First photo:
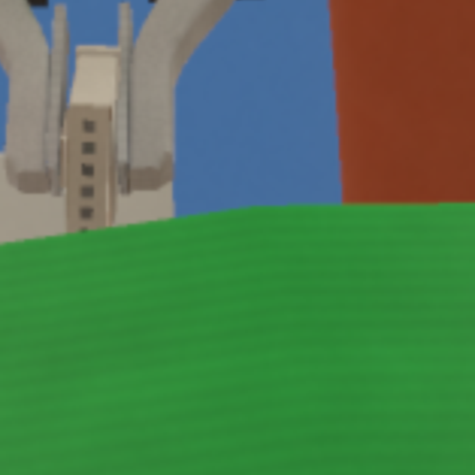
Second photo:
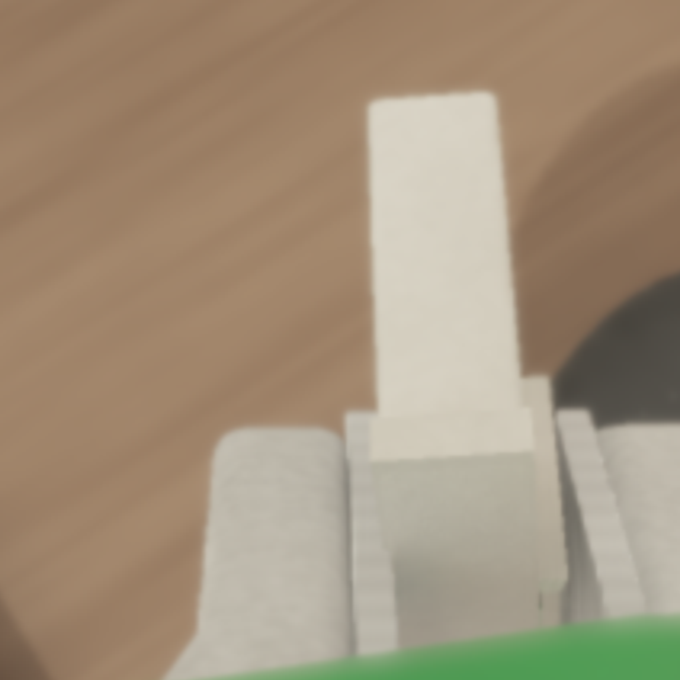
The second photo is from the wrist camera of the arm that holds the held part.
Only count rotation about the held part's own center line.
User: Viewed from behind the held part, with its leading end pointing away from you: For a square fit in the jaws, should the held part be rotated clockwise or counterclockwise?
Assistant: Clockwise
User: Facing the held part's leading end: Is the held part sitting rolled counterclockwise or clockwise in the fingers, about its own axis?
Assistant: Clockwise
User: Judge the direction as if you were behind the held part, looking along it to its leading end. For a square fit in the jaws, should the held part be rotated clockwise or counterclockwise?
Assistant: Clockwise
